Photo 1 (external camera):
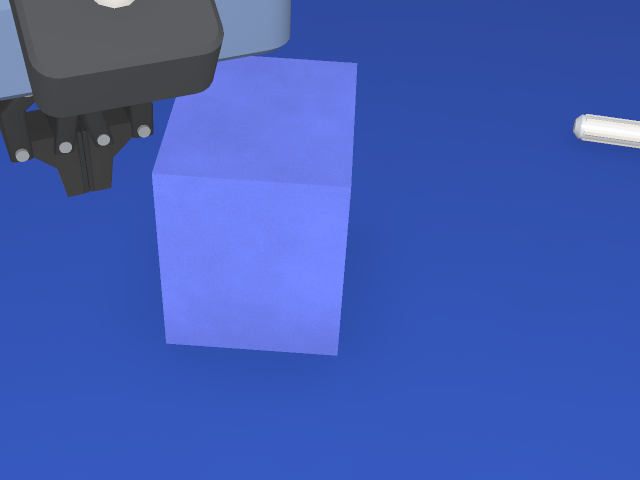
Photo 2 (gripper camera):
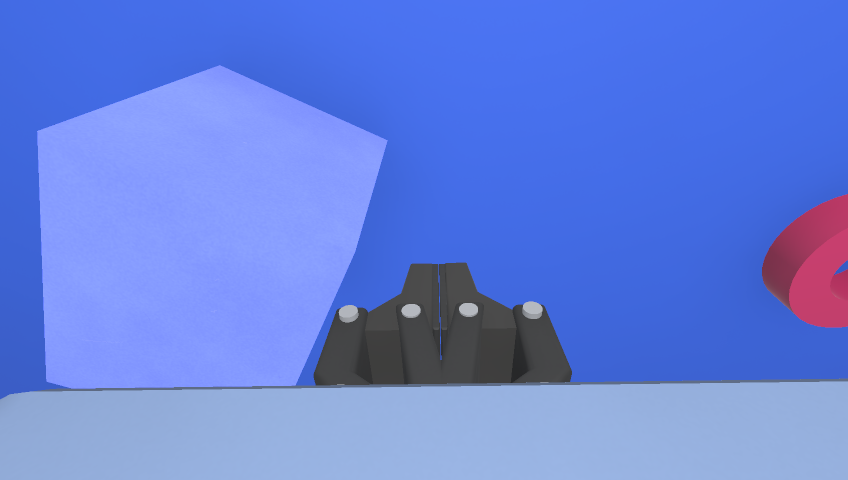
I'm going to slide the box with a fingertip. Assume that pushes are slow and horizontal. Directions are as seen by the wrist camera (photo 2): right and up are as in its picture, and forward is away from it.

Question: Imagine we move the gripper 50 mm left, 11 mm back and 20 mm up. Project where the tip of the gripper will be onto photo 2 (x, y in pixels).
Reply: [260, 221]

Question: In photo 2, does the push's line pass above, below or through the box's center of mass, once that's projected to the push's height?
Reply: Above it

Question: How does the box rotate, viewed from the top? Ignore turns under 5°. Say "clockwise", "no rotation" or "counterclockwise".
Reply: counterclockwise
